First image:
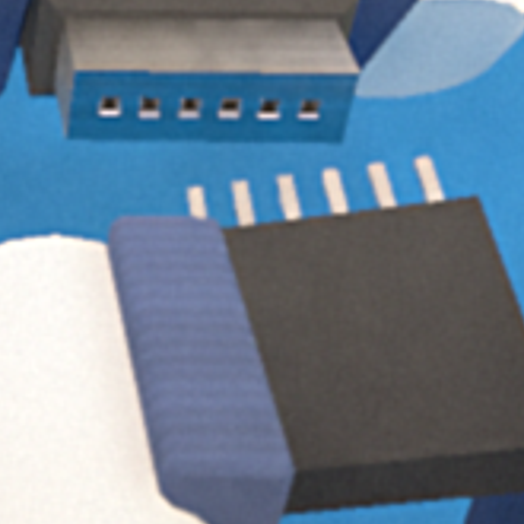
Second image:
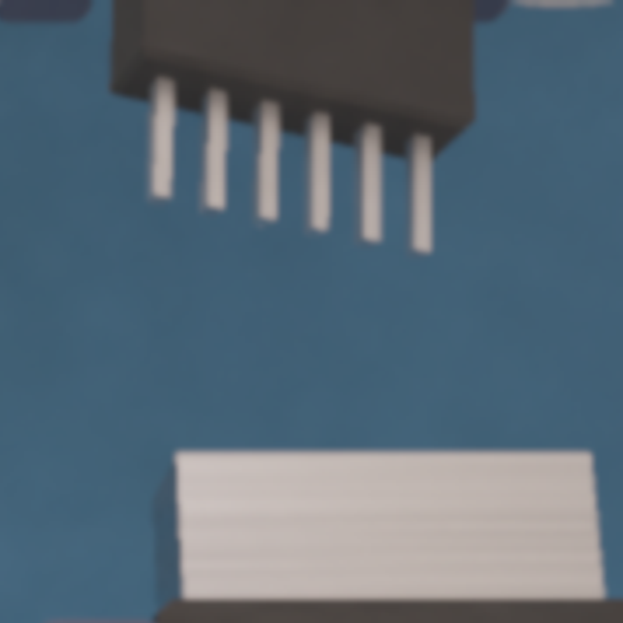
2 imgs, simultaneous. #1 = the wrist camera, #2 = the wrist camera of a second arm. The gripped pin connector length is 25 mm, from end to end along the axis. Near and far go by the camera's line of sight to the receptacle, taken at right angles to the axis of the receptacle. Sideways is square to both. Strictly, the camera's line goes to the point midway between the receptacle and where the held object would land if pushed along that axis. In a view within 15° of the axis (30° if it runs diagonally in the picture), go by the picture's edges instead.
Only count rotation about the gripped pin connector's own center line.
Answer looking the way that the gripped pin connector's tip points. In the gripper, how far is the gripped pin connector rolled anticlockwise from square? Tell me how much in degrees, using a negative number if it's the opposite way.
13
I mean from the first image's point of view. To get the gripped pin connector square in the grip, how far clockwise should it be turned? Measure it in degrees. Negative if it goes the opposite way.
13
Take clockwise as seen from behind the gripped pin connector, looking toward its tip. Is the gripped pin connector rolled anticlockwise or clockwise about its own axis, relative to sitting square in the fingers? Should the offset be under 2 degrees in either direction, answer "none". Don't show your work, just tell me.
anticlockwise
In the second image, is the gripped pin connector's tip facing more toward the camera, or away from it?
toward
